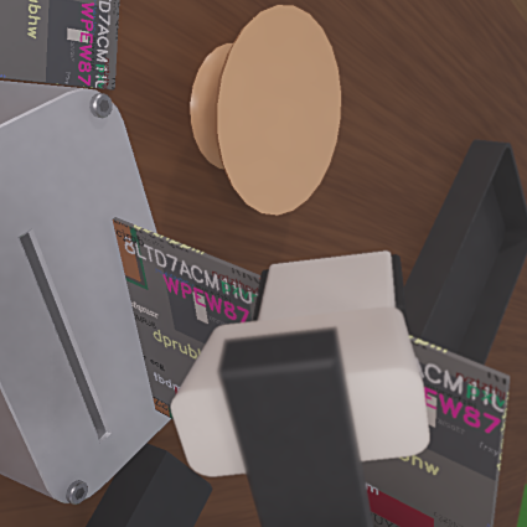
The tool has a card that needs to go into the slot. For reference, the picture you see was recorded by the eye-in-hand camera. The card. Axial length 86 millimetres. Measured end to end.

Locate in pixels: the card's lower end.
(136, 321)

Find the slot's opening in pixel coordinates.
(68, 343)

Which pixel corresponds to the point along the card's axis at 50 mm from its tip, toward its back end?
(323, 410)

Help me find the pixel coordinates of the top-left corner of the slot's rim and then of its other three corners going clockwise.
(21, 238), (30, 233), (108, 432), (101, 439)

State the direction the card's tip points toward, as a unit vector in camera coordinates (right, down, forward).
[-0.84, -0.29, 0.46]

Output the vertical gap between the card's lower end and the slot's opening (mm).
12.6 mm

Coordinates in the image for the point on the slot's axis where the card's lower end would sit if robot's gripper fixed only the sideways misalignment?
(109, 356)

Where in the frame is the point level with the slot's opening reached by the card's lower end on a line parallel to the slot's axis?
(96, 309)

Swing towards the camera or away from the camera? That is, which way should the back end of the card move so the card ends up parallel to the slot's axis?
Towards

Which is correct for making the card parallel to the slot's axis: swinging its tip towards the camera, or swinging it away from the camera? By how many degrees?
Away, 4°

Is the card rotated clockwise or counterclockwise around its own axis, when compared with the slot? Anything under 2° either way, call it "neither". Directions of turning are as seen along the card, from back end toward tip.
neither

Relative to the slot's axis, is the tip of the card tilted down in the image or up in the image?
Up

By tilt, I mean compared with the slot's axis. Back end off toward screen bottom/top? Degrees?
Toward screen bottom, 8°

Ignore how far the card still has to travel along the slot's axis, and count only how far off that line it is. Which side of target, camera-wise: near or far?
Far.

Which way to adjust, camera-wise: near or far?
Near.

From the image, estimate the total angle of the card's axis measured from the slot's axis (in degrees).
8°
